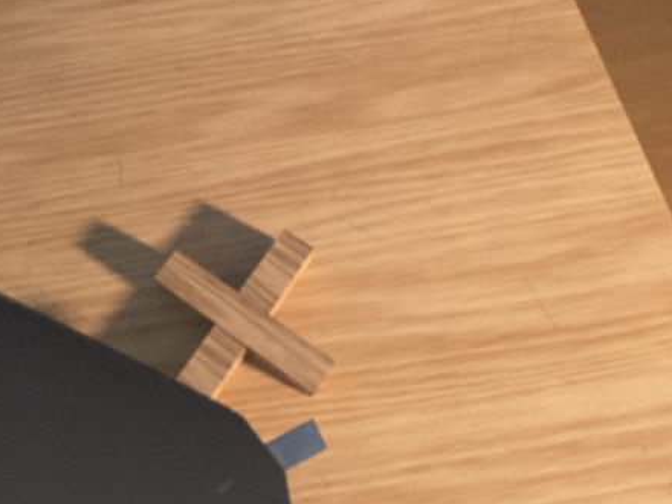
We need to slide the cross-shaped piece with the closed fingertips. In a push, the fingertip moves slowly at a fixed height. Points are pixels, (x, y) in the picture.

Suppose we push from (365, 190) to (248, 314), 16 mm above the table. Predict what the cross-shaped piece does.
It slides along with almost no turn.
